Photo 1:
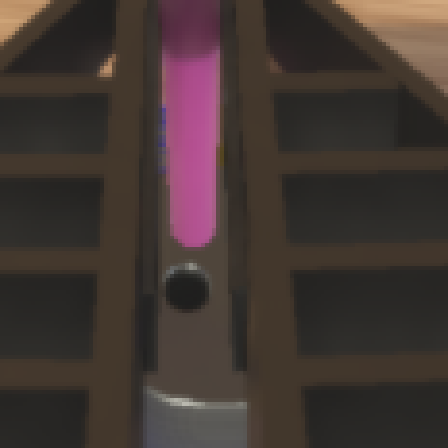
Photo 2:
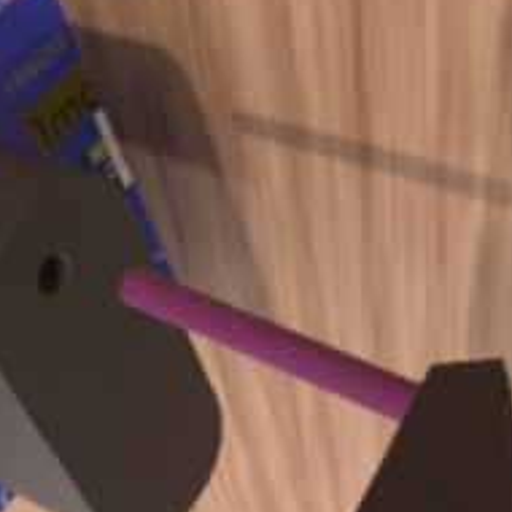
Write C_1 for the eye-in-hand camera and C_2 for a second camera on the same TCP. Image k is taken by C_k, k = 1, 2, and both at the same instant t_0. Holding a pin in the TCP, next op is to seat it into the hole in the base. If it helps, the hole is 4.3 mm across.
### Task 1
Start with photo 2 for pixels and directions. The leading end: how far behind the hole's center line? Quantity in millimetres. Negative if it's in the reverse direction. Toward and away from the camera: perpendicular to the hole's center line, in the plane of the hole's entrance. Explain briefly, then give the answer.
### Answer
Photo 2: leading end at (133, 285), hole at (54, 274)
Photo 1: leading end at (193, 226), hole at (186, 288)
Let g be the gap along the axis, d the offset away from photo 2's camera, and s the offset downward in photo 2
s ≈ -2.2 mm
In photo 2 it looks 8.2 mm out along the axis: 0.74 g + 0.67 d + 0.01 s = 8.2
In photo 1 it looks -0.4 mm across the axis (right is positive): 0.79 d + 0.61 s = -0.4
Solving: g = 10.0 mm, d = 1.2 mm
Final answer: +1.2
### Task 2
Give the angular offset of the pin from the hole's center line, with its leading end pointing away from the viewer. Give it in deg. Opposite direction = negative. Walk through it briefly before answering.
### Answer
Leading end at (133, 285)
30 mm back along its center line: (354, 379)
If it were straight, that would be at (368, 380)
The difference has a component of 11.9 px toward the viewer
At about 5.01 px/mm, that's 11.9 / 5.01 = 2.4 mm
Its rear end leans asin(2.4 / 30) = 5° that way, so its leading end points away from the viewer
Final answer: +5
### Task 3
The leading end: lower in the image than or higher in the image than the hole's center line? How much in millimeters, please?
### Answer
Higher, 2.2 mm
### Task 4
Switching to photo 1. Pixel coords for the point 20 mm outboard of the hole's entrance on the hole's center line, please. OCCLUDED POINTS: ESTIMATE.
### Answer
(199, 210)
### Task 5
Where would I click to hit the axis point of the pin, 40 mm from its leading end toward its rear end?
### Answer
(190, 44)
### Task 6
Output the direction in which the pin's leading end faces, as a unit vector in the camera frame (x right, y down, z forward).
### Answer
[0.00, 0.52, 0.85]
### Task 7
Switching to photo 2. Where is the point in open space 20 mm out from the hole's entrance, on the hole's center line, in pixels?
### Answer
(190, 331)
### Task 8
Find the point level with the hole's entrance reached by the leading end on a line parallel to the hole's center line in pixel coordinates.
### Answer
(68, 258)
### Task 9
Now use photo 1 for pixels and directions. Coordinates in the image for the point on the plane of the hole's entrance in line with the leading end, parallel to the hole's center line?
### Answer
(187, 264)
